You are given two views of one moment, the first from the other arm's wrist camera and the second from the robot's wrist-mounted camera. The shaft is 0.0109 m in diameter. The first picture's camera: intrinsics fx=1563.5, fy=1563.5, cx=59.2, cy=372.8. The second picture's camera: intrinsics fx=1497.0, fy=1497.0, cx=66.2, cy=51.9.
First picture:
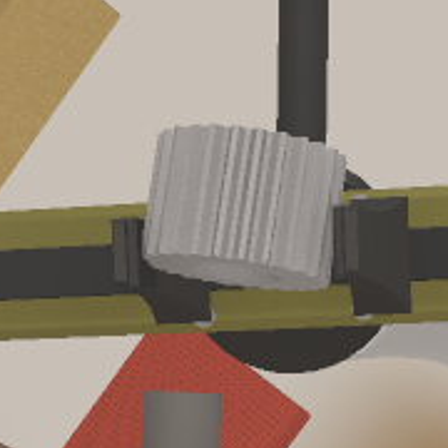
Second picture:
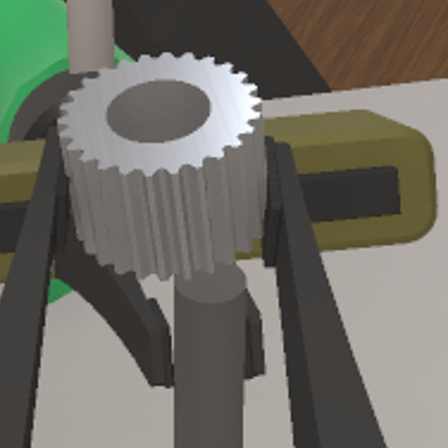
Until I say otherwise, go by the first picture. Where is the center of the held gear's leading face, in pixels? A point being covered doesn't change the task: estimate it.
(233, 272)

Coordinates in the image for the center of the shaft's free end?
(182, 392)

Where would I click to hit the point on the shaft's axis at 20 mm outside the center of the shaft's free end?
(189, 248)

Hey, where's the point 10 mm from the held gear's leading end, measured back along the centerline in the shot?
(243, 204)

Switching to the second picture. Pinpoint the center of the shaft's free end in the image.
(210, 279)

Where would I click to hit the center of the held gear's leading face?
(172, 214)

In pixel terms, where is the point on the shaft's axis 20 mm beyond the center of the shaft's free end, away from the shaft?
(211, 168)

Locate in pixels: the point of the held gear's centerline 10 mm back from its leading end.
(164, 157)

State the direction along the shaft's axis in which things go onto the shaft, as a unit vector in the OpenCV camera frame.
[0.04, 0.87, 0.49]

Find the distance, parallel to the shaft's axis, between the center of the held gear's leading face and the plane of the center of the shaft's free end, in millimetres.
17 mm

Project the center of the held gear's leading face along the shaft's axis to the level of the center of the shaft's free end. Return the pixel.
(172, 311)

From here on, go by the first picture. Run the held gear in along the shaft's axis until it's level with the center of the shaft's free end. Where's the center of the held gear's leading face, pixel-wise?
(227, 394)

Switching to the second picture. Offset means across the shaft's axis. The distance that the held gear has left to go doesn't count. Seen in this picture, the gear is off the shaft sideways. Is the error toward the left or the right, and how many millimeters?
Toward the left, 5 mm

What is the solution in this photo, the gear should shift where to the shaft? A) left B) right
B

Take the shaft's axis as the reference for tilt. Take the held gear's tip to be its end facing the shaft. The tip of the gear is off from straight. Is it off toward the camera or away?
away

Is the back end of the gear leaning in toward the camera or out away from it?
toward

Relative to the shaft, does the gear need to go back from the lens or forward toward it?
Back from the lens, 7 mm.

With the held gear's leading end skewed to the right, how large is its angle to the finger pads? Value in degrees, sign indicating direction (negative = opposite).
+10

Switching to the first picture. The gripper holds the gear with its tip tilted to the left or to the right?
The tip is tilted to the left.

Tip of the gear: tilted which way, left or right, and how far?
6° to the left
